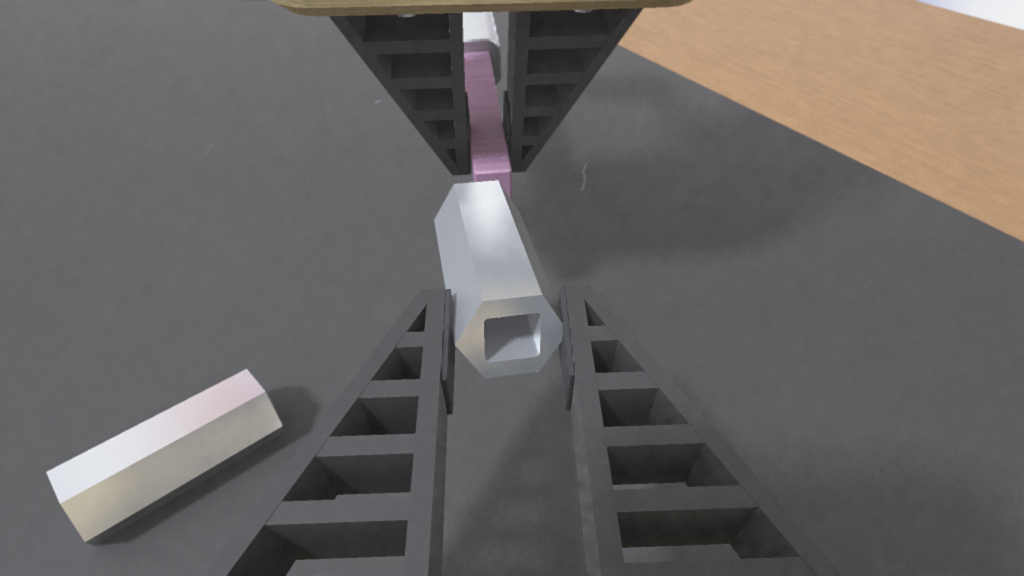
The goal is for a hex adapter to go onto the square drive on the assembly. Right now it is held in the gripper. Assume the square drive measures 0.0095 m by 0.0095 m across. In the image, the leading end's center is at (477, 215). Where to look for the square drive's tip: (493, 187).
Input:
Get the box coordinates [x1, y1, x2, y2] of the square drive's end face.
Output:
[476, 171, 510, 201]

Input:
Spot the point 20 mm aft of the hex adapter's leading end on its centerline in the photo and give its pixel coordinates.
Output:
(490, 261)

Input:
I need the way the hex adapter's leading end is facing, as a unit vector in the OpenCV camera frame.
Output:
[-0.18, -0.57, 0.80]

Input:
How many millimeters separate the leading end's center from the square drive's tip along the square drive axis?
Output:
15.1 mm

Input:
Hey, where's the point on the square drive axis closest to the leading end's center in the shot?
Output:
(498, 223)

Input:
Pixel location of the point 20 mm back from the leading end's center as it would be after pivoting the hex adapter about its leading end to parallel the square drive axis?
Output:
(483, 272)

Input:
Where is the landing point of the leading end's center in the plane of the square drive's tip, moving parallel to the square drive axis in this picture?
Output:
(473, 179)

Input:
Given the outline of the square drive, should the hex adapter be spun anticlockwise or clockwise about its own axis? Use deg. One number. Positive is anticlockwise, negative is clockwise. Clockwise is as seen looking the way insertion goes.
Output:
+2

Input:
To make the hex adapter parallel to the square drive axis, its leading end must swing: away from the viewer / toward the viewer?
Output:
Toward

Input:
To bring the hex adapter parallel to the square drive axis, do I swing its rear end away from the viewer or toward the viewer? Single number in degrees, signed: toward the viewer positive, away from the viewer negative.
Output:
-7

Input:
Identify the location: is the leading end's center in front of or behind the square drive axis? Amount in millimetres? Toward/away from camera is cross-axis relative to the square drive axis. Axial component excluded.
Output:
2.9 mm in front
